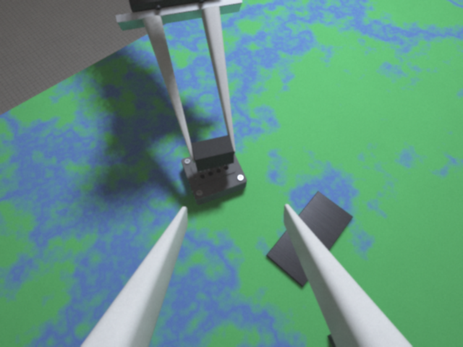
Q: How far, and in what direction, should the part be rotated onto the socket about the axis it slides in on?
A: 7 degrees counterclockwise
